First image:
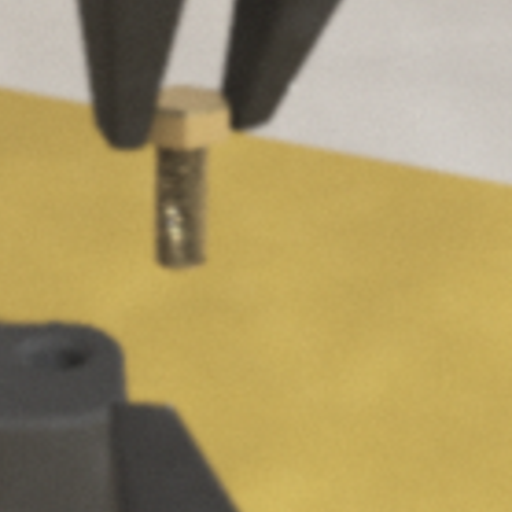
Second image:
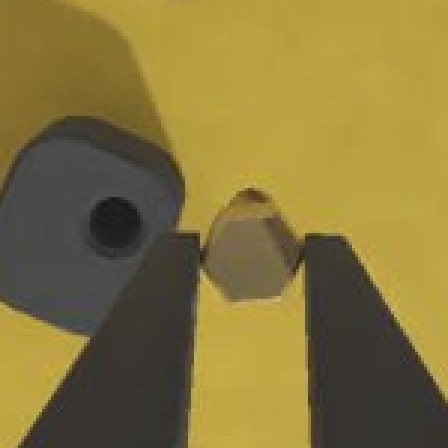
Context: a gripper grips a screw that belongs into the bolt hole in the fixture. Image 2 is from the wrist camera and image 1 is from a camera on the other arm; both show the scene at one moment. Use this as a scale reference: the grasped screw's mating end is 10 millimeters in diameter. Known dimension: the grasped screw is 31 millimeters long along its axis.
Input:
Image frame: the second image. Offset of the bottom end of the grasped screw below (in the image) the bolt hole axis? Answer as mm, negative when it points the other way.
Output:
-5.2
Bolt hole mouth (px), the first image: [54, 352]
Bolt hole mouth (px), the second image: [113, 225]

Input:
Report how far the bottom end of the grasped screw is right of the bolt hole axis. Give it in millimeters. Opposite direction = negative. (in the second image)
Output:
+28.0

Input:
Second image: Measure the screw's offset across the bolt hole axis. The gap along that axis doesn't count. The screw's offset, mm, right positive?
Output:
28.0 mm
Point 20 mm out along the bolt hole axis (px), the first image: [52, 248]
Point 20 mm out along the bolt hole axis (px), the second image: [99, 253]
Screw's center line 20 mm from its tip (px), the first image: [181, 158]
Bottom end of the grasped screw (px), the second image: [251, 212]
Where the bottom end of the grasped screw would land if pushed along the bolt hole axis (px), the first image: [179, 311]
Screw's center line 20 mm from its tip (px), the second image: [251, 241]
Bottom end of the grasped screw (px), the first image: [180, 261]
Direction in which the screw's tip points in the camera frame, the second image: [0.00, -0.19, 0.98]
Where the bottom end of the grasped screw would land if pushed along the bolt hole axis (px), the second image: [252, 200]

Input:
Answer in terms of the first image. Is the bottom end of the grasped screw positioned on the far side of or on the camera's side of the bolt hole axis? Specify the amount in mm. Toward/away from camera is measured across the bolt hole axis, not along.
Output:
17.2 mm to the far side

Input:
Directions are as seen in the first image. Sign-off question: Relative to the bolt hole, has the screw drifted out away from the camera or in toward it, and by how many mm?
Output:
Out away from the camera, 17.2 mm
